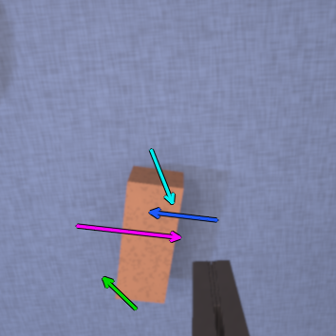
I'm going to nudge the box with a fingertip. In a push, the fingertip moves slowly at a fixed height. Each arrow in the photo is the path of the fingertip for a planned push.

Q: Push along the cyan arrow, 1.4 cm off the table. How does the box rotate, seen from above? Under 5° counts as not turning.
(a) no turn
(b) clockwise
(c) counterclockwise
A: b

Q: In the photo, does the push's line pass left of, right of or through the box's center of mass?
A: Right of it

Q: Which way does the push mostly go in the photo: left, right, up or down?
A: down

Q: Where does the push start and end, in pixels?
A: From (151, 150) to (172, 202)
